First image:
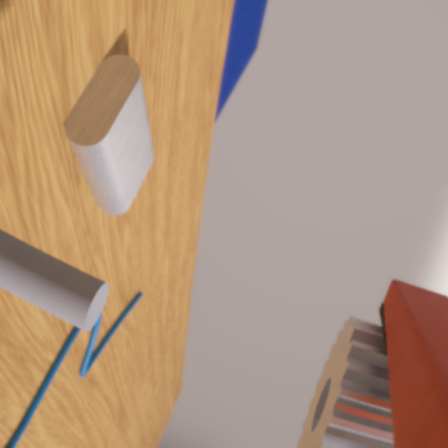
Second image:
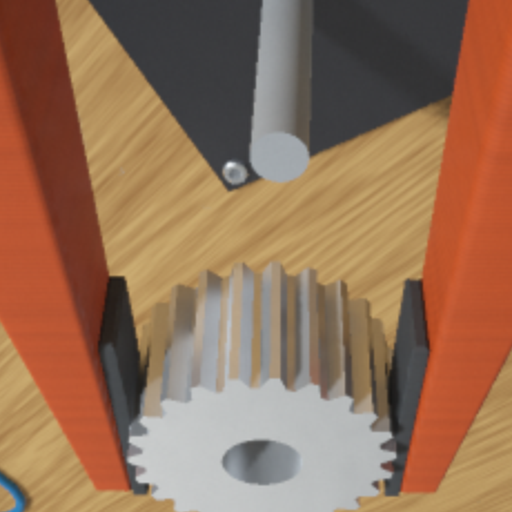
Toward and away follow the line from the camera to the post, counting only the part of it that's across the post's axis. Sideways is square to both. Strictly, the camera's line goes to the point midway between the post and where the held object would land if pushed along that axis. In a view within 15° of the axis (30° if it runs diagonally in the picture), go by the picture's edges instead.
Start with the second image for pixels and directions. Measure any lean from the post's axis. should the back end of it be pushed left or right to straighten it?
left
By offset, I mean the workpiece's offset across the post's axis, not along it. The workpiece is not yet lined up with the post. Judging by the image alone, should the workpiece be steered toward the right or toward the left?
Toward the right
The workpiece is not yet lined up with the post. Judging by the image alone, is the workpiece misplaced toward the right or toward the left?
Toward the left
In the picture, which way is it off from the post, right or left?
left
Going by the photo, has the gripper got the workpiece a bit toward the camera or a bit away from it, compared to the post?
A bit toward the camera, 1 mm.
